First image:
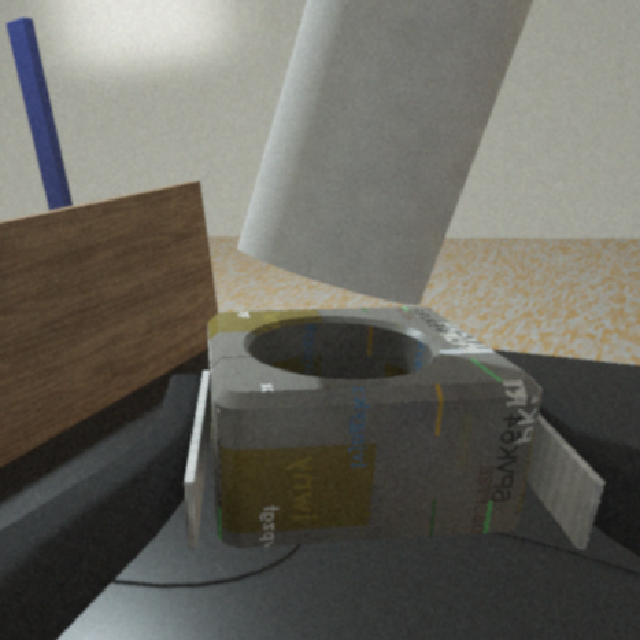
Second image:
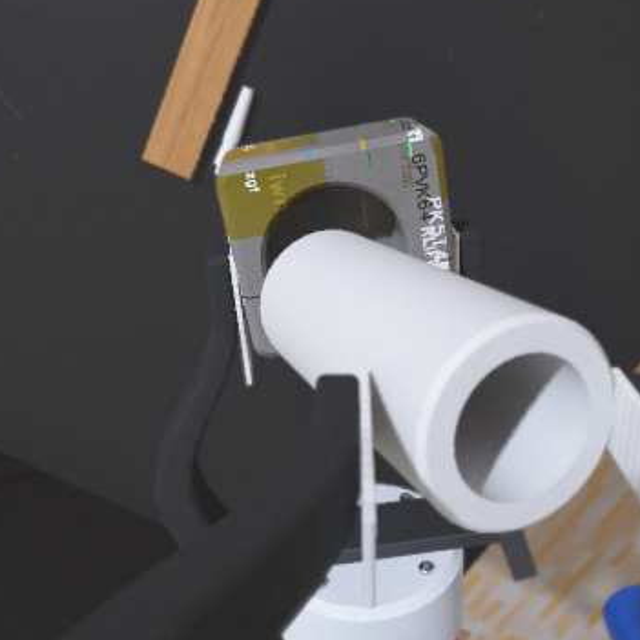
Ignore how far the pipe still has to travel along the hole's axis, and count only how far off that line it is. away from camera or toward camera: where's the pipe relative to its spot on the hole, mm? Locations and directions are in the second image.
away from camera, 5.4 mm

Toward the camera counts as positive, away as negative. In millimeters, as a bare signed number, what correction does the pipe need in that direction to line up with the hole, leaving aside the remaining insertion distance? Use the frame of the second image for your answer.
5.4

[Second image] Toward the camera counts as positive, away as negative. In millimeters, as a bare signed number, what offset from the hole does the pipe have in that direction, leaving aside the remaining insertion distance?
-5.4

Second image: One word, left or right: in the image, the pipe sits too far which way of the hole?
left

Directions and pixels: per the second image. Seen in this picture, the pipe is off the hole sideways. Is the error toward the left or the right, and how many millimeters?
Toward the left, 4.8 mm

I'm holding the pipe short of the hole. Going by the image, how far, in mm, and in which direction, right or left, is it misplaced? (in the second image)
4.8 mm, left

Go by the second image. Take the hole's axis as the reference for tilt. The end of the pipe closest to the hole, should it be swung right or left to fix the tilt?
It should be swung right.

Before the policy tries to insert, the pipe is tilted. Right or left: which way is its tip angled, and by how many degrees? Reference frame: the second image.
Left, 16.9 degrees

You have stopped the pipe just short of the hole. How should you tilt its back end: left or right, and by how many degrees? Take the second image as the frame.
Left, 16.9°
